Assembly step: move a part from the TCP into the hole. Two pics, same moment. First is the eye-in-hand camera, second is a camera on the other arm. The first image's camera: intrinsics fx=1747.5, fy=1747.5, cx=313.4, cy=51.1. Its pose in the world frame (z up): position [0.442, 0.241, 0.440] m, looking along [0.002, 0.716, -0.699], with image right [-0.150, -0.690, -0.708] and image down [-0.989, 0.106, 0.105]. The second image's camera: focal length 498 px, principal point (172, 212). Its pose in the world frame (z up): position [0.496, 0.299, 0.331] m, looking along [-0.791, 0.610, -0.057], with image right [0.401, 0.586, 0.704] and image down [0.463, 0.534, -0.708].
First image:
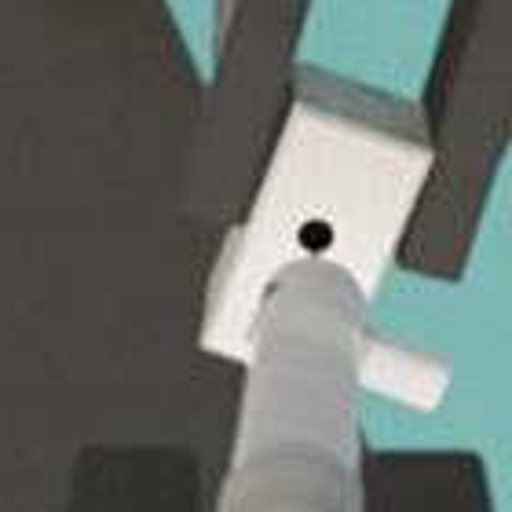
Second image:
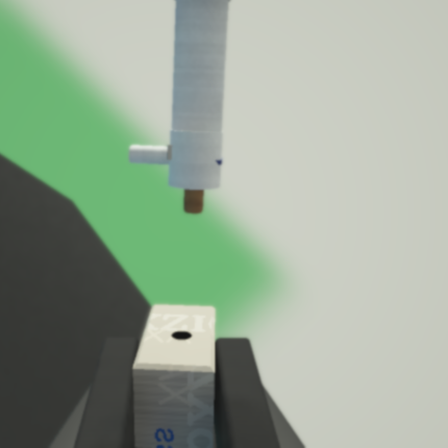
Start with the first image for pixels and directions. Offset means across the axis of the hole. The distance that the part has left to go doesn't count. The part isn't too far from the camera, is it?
No, it isn't.
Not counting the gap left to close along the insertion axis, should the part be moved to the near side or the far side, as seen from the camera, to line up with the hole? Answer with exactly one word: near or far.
far
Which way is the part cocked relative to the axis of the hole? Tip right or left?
Right
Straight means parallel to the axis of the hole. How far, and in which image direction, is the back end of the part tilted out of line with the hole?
2.2° to the left
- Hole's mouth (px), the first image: (315, 236)
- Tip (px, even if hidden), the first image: (314, 283)
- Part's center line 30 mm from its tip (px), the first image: (299, 443)
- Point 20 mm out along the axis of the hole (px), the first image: (315, 312)
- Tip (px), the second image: (193, 212)
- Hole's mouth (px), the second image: (181, 335)
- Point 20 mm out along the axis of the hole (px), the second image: (181, 248)
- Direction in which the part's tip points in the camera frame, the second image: [-0.03, 0.98, 0.20]
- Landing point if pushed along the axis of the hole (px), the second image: (191, 351)
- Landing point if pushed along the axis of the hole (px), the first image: (315, 173)
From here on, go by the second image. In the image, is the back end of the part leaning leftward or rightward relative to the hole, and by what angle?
Rightward, 1.9°
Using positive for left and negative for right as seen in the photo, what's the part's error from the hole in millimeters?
-2.2 mm
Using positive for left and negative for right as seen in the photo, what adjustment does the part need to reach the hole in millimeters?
+2.2 mm
